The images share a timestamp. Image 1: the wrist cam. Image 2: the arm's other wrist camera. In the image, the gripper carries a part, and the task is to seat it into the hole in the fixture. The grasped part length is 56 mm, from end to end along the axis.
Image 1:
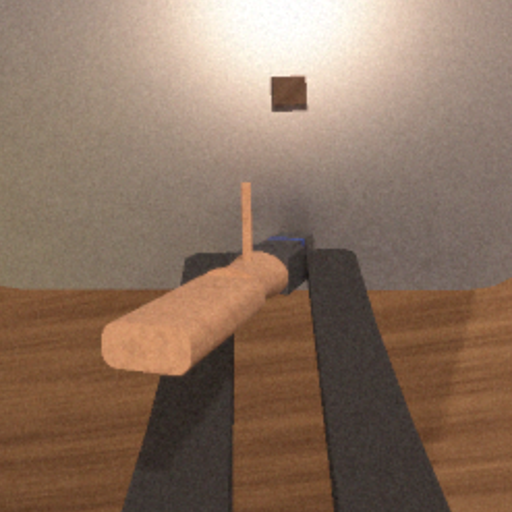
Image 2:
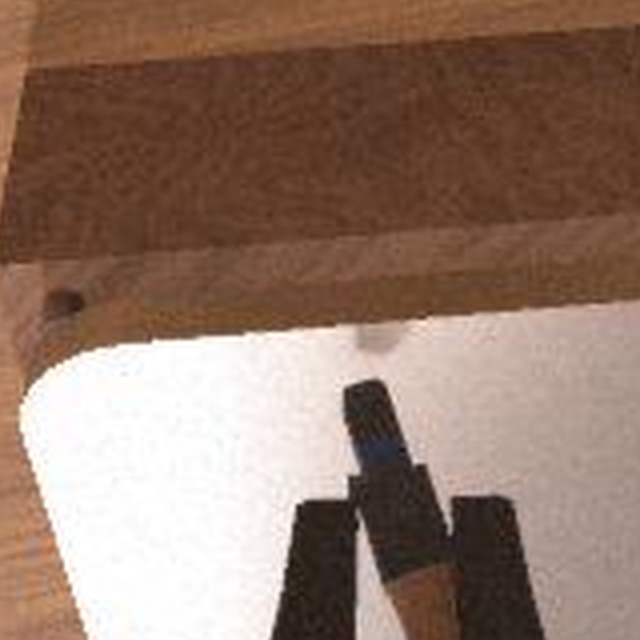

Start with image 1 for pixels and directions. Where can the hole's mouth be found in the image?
(288, 93)
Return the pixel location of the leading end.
(299, 248)
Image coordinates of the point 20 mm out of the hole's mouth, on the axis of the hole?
(284, 117)
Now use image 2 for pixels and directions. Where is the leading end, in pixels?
(360, 388)
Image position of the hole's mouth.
(370, 485)
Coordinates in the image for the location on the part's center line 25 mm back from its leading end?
(429, 601)
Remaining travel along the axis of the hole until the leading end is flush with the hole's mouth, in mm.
2.8 mm
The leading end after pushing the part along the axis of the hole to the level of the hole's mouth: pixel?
(358, 369)
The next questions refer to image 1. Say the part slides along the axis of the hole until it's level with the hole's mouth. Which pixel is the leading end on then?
(300, 241)
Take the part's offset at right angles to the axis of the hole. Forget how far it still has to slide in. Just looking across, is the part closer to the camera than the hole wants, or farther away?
farther away
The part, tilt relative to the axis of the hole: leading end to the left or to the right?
Right
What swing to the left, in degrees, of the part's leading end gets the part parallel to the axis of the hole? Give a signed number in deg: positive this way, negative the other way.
+15
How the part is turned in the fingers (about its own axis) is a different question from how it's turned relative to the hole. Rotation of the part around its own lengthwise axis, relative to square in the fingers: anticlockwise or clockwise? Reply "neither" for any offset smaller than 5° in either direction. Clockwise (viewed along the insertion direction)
neither
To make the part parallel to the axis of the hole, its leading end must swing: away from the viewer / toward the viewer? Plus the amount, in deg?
Toward, 10°
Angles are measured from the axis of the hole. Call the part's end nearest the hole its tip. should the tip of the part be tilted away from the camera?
no
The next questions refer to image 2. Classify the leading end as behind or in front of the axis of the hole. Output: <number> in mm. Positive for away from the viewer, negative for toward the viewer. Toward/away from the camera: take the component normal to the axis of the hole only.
-25.5
